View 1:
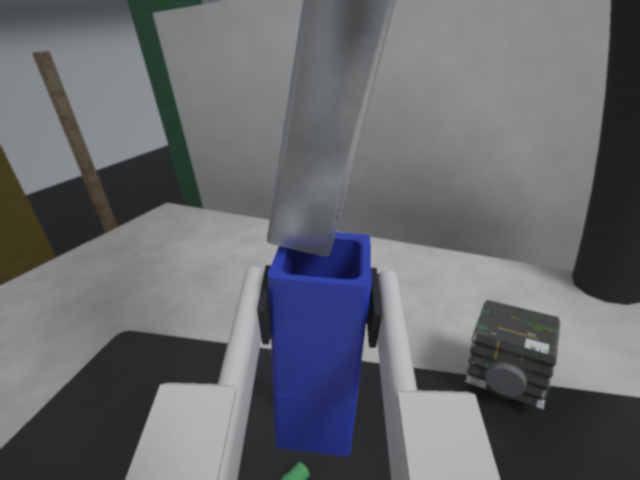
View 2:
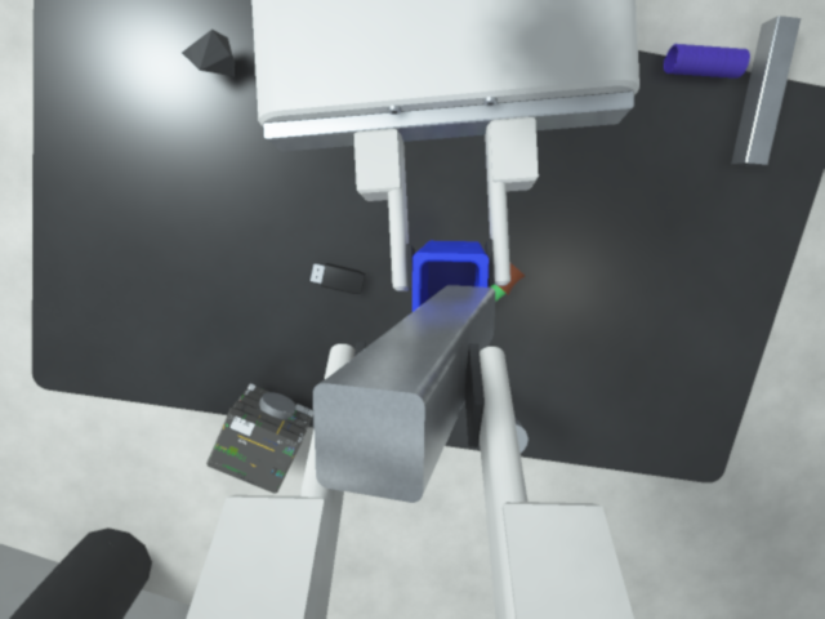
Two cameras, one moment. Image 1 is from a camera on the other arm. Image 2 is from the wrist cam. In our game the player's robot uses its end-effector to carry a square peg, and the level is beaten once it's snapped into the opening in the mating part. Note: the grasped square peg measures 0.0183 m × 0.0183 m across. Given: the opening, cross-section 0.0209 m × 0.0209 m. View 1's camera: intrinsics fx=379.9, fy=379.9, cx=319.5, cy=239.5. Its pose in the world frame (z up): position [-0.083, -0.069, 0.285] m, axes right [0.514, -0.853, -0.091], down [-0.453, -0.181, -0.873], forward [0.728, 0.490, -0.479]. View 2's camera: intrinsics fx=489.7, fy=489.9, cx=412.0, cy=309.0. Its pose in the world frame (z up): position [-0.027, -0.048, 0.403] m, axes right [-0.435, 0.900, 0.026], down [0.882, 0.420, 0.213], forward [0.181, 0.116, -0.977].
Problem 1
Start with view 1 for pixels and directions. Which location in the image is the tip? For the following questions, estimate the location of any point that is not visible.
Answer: (302, 234)
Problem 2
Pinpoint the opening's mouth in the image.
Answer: (323, 254)
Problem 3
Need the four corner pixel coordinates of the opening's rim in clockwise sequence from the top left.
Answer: (292, 233), (361, 238), (360, 279), (279, 272)
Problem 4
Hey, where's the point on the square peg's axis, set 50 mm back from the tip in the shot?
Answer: (340, 49)
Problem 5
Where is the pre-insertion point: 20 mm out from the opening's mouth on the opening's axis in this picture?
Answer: (326, 187)
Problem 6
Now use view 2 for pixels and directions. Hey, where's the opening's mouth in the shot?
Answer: (449, 290)
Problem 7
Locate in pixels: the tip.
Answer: (468, 311)
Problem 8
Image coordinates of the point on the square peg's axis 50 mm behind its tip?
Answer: (438, 350)
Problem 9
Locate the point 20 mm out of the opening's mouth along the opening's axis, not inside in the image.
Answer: (447, 300)
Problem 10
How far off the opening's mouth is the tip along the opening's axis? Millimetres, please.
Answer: 1.8 mm
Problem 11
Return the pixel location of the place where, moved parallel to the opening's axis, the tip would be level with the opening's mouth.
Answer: (468, 310)
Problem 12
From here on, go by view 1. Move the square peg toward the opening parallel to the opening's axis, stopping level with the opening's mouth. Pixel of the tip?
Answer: (302, 239)
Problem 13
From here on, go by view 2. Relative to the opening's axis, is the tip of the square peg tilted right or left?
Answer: Right
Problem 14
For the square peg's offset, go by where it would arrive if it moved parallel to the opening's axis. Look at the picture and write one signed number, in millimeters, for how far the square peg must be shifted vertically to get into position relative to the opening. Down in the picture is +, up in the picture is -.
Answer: -7.2 mm
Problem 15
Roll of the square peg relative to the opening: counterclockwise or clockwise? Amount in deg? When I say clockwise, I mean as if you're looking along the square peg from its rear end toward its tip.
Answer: 0°
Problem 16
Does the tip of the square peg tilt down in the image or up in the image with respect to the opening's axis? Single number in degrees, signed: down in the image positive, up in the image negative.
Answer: 0
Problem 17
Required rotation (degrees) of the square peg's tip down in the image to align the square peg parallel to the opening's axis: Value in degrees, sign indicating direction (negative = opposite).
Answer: 0
